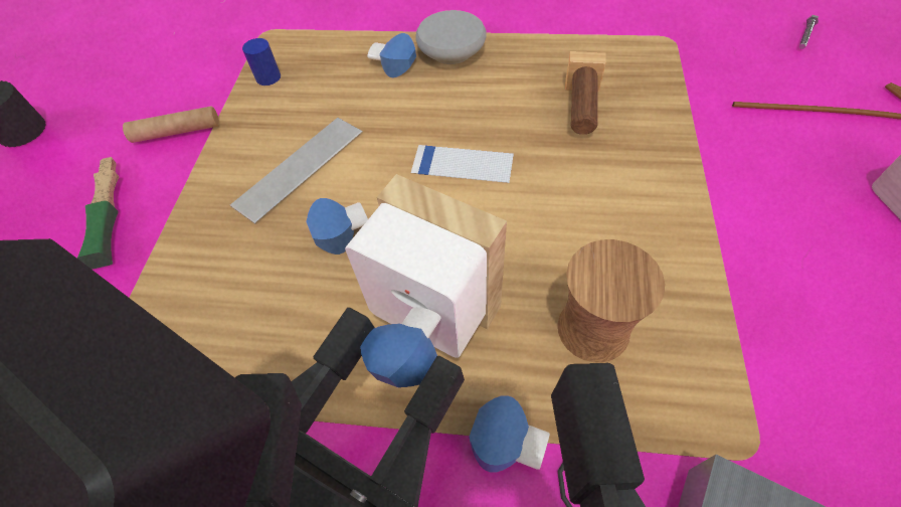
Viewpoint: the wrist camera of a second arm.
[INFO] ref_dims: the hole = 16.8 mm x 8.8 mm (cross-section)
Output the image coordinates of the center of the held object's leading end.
[426, 313]
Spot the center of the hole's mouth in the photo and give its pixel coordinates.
[409, 300]
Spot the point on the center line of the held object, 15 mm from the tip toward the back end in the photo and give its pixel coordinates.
[404, 346]
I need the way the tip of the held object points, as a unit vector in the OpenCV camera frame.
[0.50, -0.74, 0.45]
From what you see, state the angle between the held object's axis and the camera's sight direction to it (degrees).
69
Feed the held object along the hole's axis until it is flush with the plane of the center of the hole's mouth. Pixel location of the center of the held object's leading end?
[428, 310]
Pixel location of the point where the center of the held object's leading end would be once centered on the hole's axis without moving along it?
[408, 303]
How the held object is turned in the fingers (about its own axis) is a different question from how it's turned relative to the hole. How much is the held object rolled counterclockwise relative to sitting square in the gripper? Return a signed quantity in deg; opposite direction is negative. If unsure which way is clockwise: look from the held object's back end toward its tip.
30
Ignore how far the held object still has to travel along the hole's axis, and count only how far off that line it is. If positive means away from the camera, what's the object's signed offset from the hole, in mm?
-3 mm
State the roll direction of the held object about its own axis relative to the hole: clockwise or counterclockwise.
Counterclockwise
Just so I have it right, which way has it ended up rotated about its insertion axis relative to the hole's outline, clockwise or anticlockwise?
Anticlockwise
